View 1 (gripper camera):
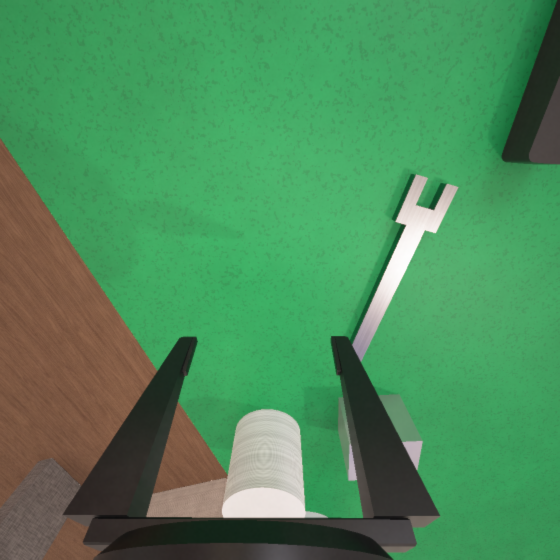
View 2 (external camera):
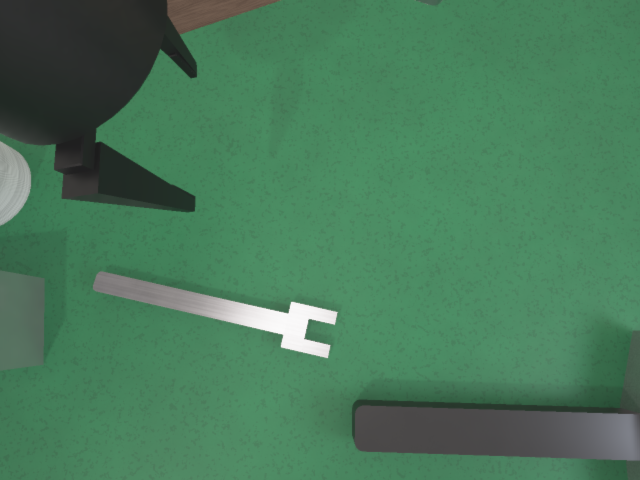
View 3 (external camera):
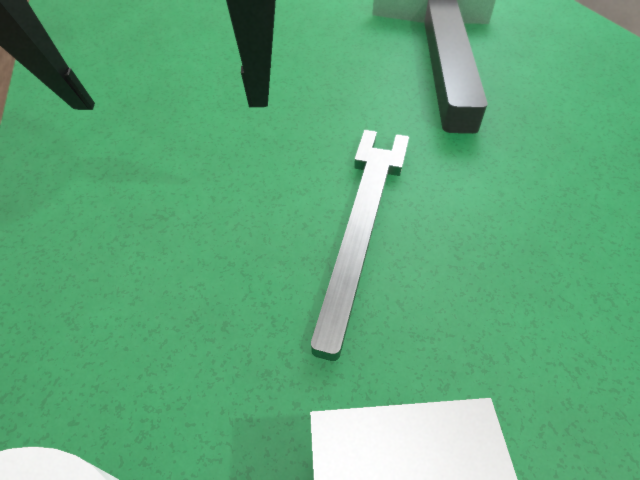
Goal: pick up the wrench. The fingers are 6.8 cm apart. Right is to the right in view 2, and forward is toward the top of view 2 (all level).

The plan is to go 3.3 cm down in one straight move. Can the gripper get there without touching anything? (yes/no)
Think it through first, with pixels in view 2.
Path of the gripper's tip: [193, 135] to [209, 159]
Height above the table: 7.6 cm to 4.3 cm
Nothing is in the way.
Answer: yes
